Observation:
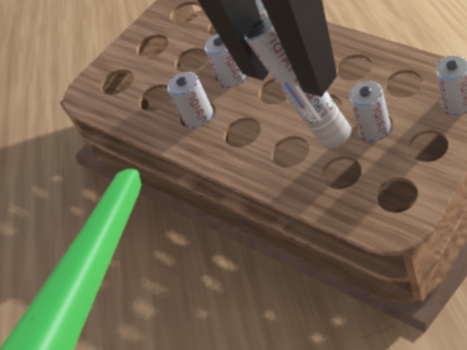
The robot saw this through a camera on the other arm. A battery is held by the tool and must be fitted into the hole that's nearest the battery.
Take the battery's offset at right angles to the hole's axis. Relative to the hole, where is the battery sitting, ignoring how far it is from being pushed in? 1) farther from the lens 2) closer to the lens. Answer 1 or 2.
1
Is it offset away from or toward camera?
Away
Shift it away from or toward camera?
Toward
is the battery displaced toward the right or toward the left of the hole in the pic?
toward the right
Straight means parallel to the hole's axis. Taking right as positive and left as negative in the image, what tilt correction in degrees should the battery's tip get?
-14°
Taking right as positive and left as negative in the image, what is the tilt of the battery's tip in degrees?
14°
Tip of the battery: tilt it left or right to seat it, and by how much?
Left by 14°
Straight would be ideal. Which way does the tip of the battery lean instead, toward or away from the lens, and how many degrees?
Toward the lens, 15°
